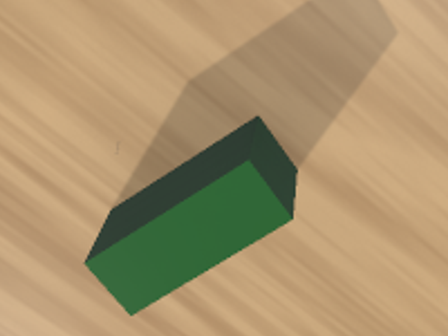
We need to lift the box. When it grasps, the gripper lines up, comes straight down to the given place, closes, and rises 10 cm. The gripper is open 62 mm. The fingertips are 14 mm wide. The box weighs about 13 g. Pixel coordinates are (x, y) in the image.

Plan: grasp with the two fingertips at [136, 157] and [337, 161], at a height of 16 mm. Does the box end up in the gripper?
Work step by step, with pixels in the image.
Way in: clear.
The fingers overlap it by 22 mm from their tips.
They meet a corner or a slope.
That's too steep for friction to hold.
Answer: No.
